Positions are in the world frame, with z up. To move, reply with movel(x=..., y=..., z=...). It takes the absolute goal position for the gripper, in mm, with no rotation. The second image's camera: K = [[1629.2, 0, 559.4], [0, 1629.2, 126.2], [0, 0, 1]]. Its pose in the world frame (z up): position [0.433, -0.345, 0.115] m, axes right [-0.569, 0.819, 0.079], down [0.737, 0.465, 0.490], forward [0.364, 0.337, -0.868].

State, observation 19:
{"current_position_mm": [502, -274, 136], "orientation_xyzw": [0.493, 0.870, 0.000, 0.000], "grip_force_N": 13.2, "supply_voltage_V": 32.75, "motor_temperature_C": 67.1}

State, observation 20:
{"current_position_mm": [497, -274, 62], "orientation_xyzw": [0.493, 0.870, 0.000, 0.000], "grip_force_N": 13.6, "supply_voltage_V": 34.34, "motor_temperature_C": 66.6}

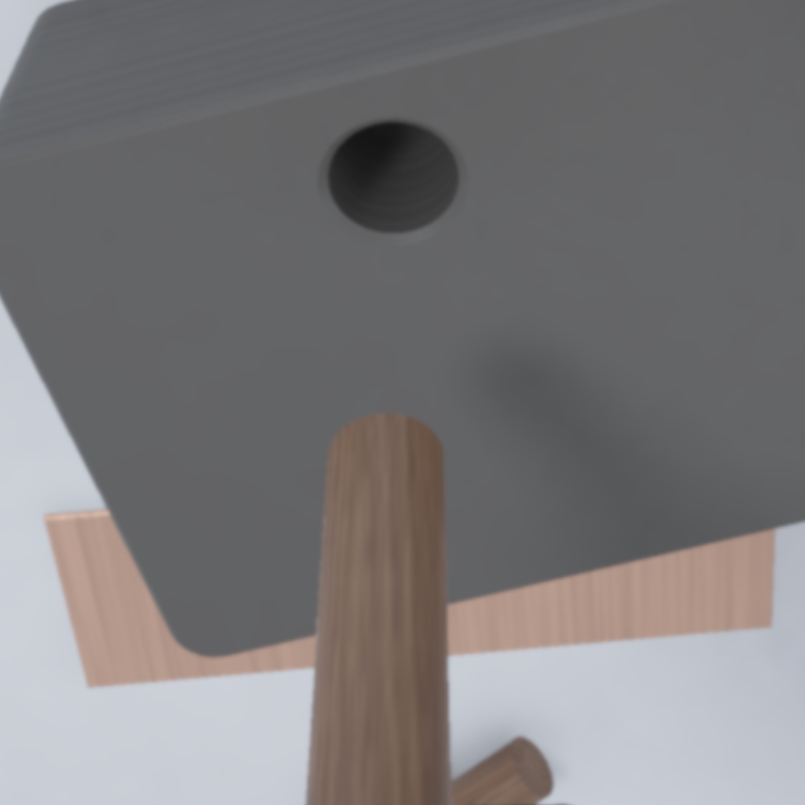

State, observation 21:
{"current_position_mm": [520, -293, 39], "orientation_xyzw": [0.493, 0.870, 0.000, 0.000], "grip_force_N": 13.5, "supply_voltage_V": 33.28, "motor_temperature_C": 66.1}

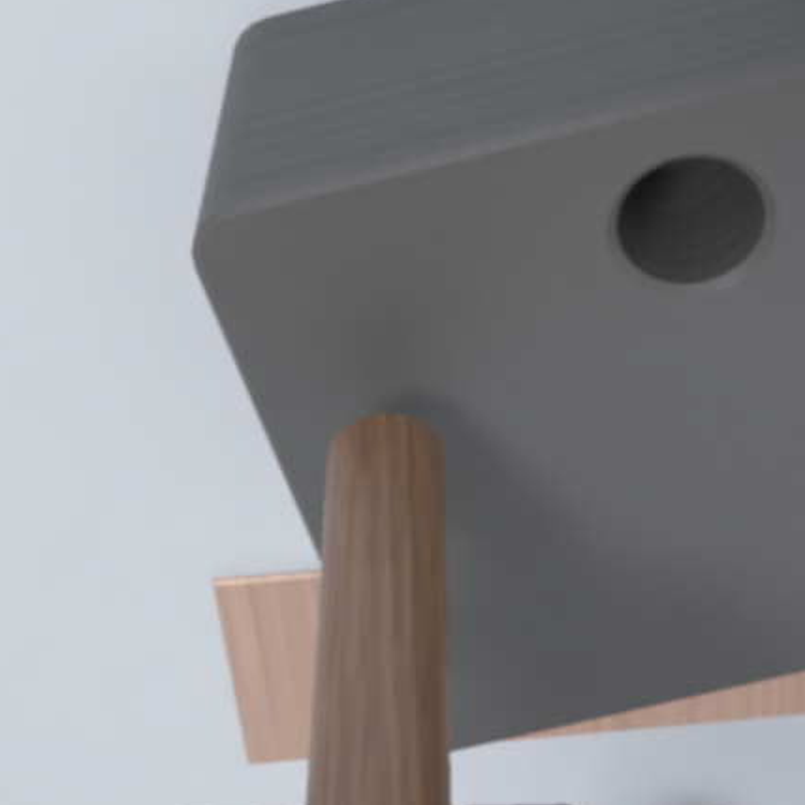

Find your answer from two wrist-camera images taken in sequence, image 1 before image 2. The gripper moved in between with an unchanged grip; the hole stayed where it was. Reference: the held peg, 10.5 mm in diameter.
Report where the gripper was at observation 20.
[497, -274, 62]

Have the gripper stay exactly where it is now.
movel(x=520, y=-293, z=39)

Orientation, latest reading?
[0.493, 0.870, 0.000, 0.000]
